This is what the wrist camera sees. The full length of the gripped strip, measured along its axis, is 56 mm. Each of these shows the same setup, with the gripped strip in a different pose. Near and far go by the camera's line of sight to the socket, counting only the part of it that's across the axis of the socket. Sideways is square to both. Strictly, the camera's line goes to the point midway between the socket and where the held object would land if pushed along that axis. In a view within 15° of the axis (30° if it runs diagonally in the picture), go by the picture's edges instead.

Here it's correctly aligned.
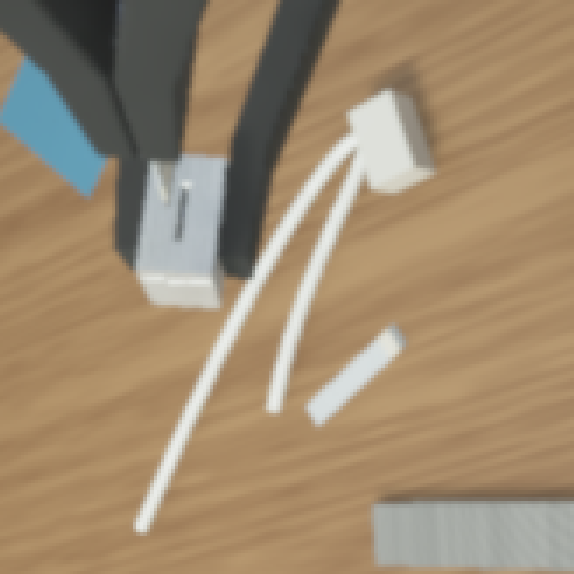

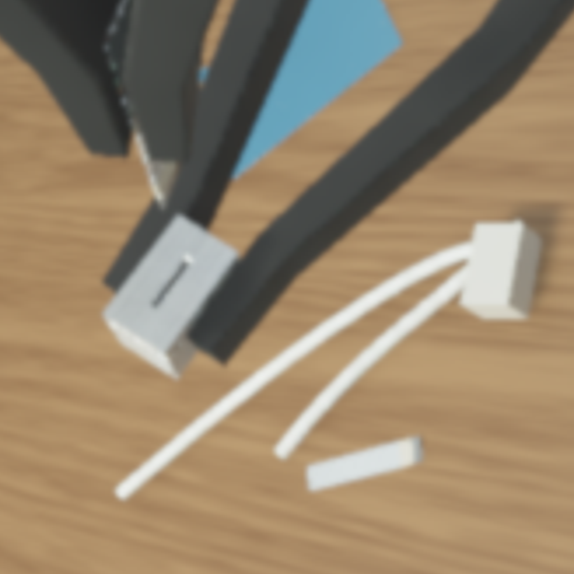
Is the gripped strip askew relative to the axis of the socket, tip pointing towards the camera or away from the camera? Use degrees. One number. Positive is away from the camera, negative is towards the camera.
0
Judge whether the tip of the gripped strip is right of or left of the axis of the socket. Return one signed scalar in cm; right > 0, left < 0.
0.60
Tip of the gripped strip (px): x=172, y=180
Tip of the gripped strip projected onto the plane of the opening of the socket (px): x=184, y=221
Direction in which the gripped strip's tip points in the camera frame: [-0.12, 0.32, 0.94]

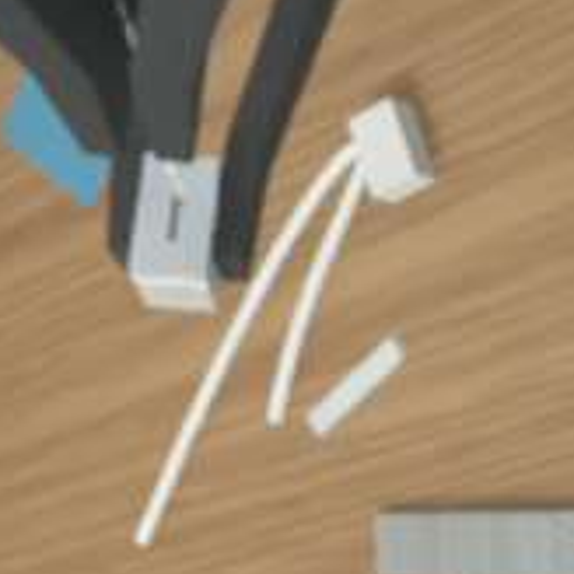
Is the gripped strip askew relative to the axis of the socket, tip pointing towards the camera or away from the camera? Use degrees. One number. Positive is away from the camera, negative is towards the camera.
1
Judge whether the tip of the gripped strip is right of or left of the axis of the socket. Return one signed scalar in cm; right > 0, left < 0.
0.15
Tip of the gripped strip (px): x=174, y=181
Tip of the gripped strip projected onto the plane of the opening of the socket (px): x=182, y=210
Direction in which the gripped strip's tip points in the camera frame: [-0.12, 0.32, 0.94]

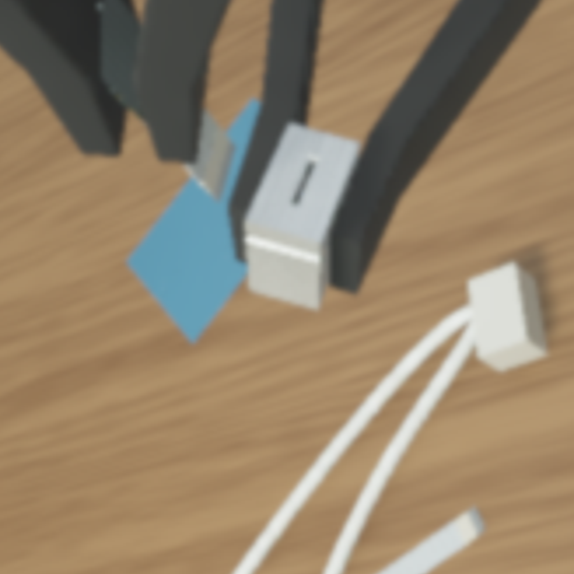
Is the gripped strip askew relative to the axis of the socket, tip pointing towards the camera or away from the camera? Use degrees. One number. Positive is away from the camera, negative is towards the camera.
17
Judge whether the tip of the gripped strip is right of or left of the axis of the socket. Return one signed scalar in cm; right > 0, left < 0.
-1.34
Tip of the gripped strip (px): x=226, y=173
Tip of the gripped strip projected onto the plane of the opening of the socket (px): x=227, y=188
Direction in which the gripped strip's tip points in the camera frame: [0.10, 0.27, 0.96]

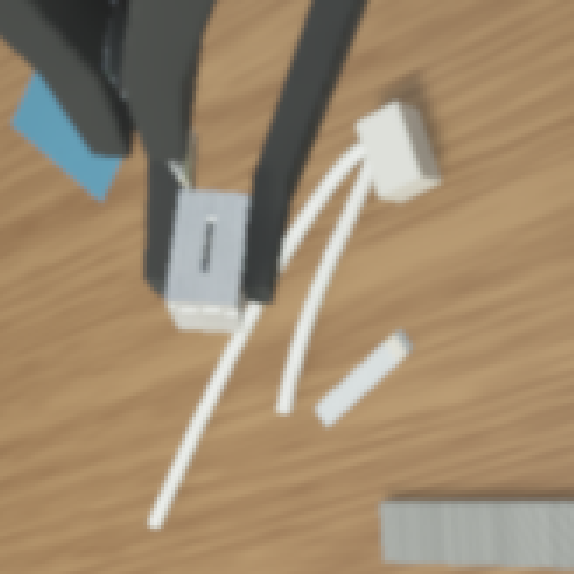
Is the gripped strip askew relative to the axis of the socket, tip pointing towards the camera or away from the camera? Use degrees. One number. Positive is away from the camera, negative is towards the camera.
3
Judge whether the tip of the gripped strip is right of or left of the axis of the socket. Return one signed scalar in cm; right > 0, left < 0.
0.14
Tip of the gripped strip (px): x=194, y=165
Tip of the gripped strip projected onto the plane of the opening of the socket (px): x=209, y=221
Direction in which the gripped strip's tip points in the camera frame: [-0.03, 0.23, 0.97]

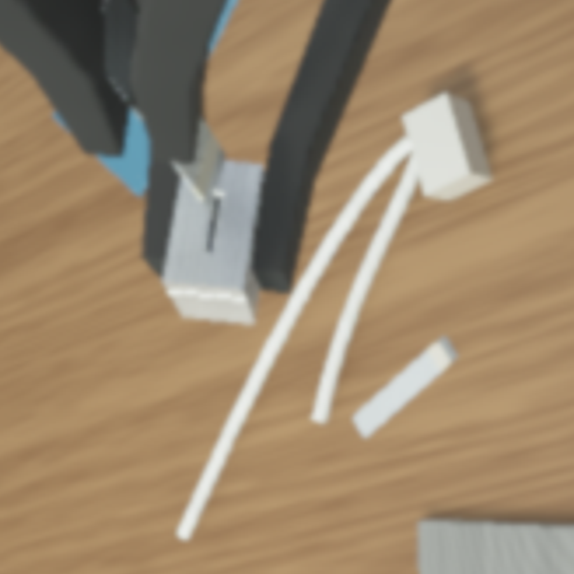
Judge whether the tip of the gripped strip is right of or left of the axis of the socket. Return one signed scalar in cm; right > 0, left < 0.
0.27
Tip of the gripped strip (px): x=216, y=181
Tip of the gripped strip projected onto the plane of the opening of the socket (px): x=218, y=188
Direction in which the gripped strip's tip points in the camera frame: [0.06, 0.32, 0.95]

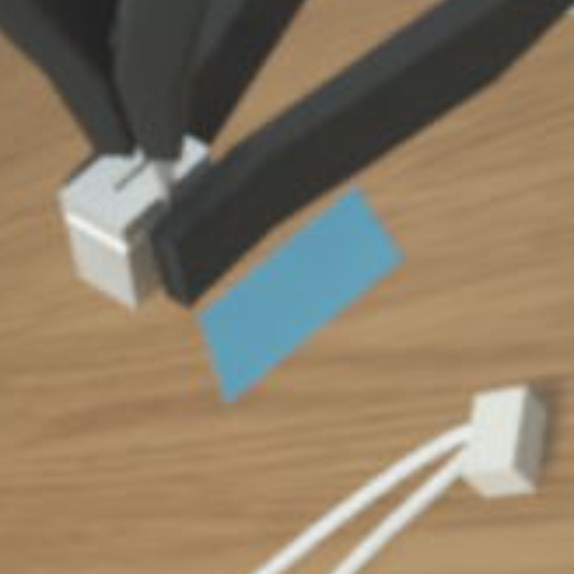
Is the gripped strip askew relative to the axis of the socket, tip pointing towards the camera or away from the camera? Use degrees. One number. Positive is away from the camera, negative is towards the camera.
21
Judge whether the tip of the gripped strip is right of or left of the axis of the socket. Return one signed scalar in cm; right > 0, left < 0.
0.56
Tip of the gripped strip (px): x=172, y=180
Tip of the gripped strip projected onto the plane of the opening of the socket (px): x=173, y=188
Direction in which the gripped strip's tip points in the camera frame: [-0.12, 0.32, 0.94]

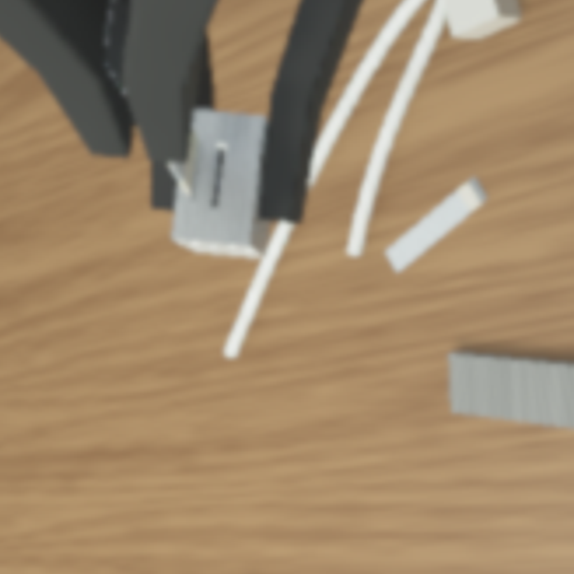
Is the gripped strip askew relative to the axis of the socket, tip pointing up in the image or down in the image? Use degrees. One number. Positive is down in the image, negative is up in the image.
10
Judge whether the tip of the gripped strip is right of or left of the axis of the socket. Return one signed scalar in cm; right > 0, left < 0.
-0.32
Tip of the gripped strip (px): x=196, y=172
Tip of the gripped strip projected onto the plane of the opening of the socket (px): x=199, y=175
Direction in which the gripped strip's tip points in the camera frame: [-0.02, 0.27, 0.96]
